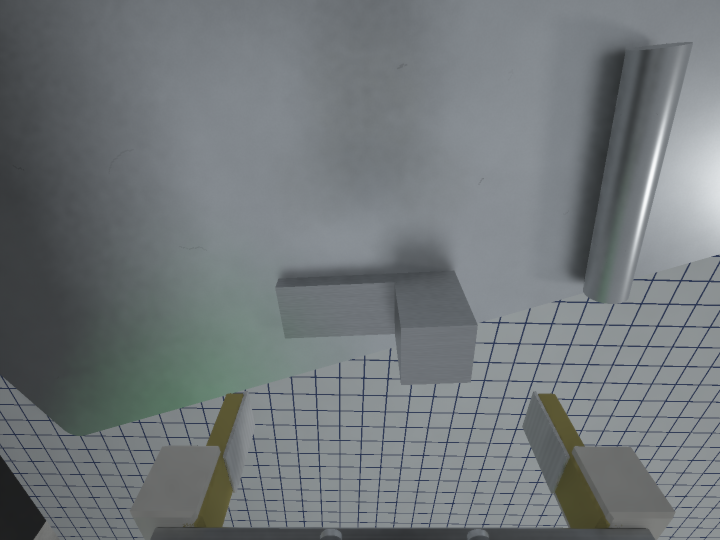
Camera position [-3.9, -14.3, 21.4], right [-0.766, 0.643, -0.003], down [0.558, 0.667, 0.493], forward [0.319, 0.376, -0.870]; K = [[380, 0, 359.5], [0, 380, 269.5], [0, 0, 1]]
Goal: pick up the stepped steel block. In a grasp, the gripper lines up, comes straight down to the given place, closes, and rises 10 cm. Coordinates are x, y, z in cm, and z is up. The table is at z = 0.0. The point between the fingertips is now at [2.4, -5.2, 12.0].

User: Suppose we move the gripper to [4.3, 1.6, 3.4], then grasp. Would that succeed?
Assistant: No

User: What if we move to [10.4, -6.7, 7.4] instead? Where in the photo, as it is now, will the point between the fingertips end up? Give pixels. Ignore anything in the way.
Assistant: [243, 390]

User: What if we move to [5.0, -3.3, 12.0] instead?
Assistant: [368, 464]
